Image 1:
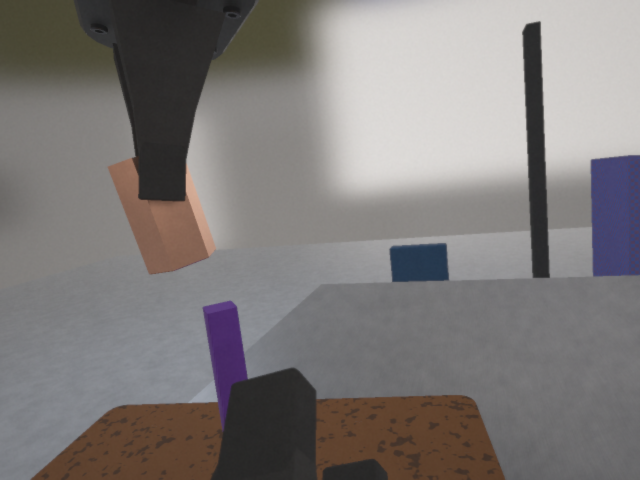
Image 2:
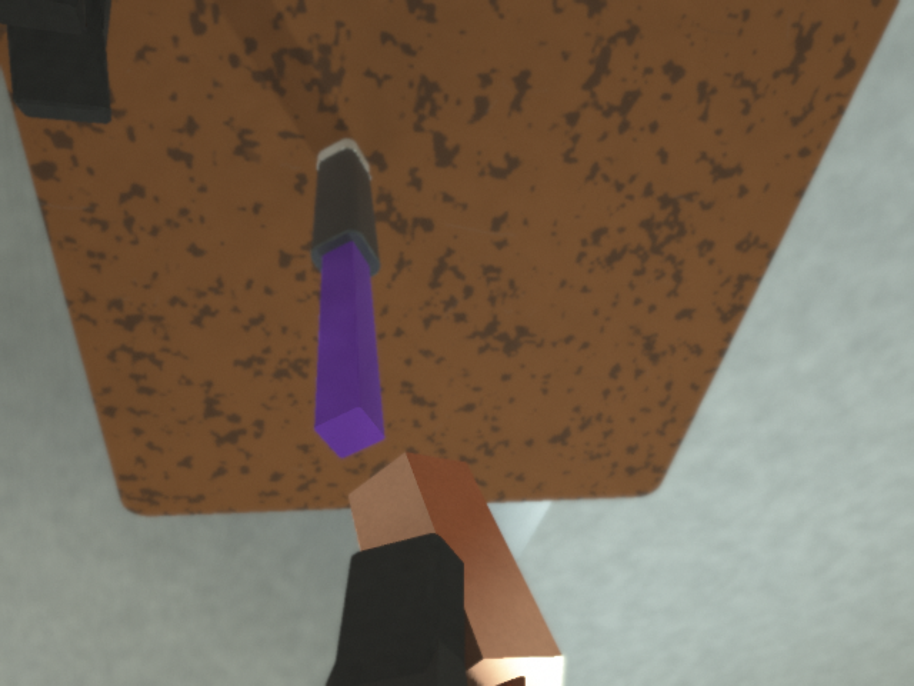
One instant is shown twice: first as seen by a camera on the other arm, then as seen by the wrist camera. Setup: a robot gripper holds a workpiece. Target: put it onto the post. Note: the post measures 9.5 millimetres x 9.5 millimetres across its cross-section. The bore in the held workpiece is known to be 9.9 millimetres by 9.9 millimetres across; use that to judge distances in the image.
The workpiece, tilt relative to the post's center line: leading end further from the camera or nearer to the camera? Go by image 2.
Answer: further
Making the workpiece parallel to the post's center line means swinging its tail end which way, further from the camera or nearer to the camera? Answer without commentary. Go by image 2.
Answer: further
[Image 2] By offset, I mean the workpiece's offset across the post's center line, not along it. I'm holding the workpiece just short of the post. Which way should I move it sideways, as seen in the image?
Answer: Left.
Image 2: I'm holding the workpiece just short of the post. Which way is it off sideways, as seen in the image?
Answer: Right.
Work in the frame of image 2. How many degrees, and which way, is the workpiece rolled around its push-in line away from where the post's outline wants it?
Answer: 23° clockwise.
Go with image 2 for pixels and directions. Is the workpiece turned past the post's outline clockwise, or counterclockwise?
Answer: clockwise
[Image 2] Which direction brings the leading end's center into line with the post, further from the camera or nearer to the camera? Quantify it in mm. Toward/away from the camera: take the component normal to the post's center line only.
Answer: 1 mm nearer
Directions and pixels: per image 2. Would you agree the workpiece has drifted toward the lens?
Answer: No
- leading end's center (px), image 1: [184, 261]
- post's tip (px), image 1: [219, 306]
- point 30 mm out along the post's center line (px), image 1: [204, 213]
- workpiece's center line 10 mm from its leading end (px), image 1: [173, 232]
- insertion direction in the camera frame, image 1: [0.11, 0.98, 0.15]
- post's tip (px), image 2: [350, 433]
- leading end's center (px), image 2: [411, 501]
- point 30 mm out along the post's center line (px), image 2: [353, 584]
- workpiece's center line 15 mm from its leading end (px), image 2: [438, 576]
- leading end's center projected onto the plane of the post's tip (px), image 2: [403, 434]
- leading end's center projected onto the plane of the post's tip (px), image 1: [191, 308]
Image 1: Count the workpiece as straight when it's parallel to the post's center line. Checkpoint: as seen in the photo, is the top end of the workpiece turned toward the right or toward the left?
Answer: left
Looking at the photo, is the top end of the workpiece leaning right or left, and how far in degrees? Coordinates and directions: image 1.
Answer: Left, 10°
